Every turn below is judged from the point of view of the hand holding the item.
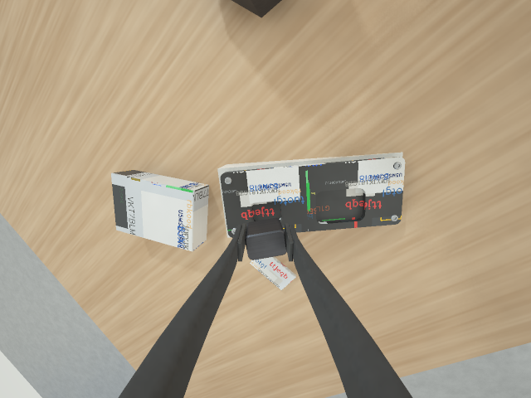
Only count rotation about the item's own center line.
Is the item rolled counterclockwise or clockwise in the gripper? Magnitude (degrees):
counterclockwise, 9°
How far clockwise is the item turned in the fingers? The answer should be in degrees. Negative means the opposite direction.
-9
